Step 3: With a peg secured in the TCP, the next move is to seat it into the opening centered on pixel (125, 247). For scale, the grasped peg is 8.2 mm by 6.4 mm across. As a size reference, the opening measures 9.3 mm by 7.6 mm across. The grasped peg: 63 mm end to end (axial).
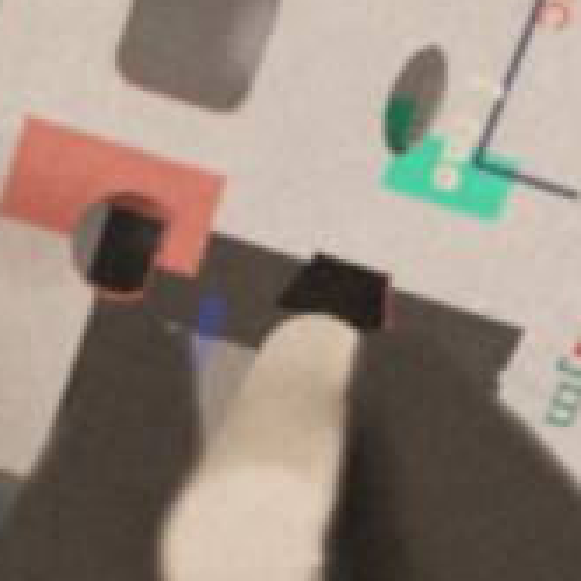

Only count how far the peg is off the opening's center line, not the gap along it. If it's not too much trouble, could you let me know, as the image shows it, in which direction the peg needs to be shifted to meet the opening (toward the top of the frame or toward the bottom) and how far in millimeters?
Toward the top of the frame, 3.1 mm

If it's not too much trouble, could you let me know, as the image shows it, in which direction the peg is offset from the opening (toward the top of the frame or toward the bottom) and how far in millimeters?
Toward the bottom of the frame, 3.1 mm

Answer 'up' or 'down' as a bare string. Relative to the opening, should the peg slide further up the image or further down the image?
up

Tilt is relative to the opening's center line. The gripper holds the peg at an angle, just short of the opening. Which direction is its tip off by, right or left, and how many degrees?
Right, 7.7 degrees

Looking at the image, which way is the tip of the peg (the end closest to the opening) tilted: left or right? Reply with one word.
right

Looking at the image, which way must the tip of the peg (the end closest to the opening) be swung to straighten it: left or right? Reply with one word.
left

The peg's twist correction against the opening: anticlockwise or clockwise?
The twist correction is clockwise.

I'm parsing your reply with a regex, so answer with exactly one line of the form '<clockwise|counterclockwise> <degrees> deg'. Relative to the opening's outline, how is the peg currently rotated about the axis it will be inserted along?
counterclockwise 4.1 deg

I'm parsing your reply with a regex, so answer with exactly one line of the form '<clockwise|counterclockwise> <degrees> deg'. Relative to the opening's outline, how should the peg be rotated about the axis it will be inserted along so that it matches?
clockwise 4.1 deg

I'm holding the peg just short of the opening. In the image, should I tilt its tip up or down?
Up

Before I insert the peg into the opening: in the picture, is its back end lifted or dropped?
Lifted

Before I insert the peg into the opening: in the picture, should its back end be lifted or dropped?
Dropped

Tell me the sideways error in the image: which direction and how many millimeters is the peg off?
Right, 13.8 mm
